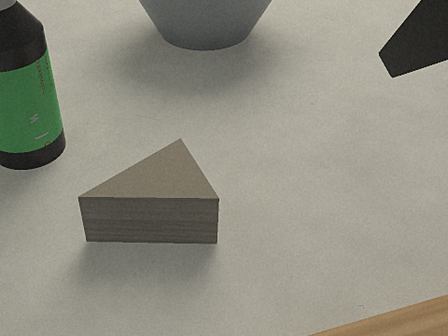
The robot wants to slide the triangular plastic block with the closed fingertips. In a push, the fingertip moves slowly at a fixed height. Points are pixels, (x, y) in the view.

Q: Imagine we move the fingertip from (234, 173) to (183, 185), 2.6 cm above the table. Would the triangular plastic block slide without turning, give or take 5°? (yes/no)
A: yes
